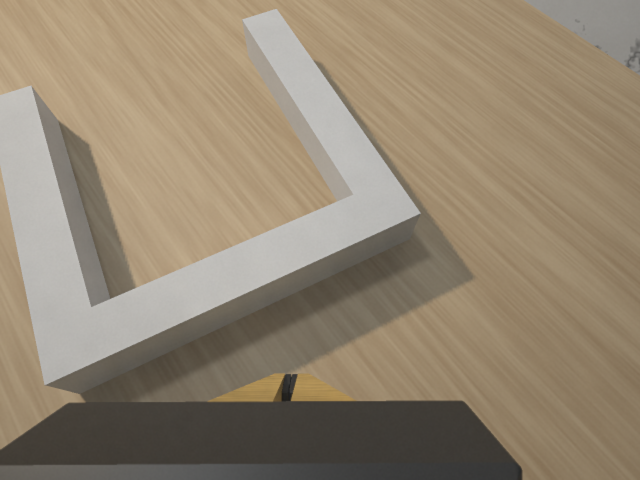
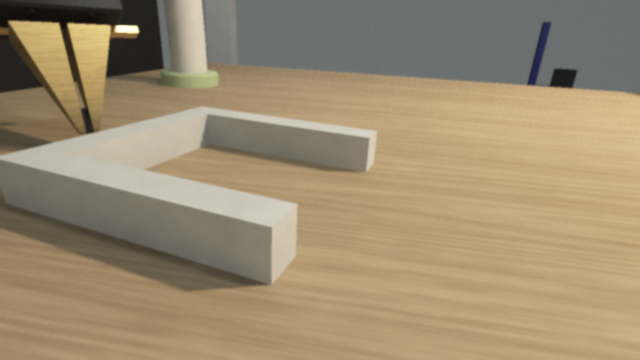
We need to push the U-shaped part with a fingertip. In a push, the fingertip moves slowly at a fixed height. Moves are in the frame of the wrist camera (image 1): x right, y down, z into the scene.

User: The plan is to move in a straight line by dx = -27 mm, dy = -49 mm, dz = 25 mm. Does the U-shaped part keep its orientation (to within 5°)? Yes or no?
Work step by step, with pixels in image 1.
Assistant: The push goes from (291, 379) to (235, 251).
In image 1, it goes mostly up.
The center of mass is at (207, 195).
The push's line passes through the center of mass.
Pushing up, through the center of mass, slides it with almost no turn.
Answer: Yes
